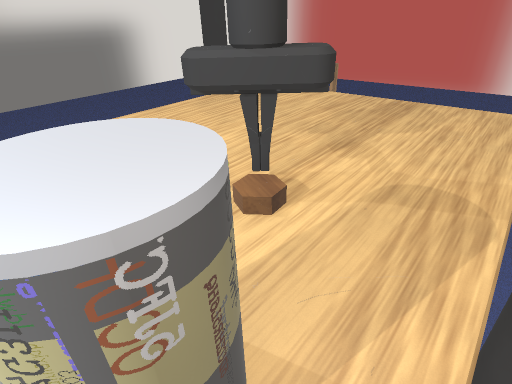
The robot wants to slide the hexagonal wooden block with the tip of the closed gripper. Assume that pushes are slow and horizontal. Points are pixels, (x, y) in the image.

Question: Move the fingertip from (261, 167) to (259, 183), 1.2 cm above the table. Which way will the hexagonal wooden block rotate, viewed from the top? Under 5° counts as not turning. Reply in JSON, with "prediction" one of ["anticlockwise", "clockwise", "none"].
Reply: {"prediction": "none"}
